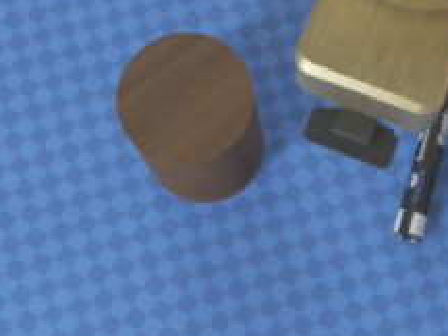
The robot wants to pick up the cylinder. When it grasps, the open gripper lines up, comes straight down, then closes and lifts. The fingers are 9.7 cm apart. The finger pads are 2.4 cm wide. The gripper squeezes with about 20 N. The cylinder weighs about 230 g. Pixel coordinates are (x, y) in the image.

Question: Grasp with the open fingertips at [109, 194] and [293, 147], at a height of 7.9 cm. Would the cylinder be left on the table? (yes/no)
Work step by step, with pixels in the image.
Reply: Way in: clear.
The fingers overlap it by 2.2 cm from their tips.
They meet a corner or a slope.
That's too steep for friction to hold.
Answer: yes
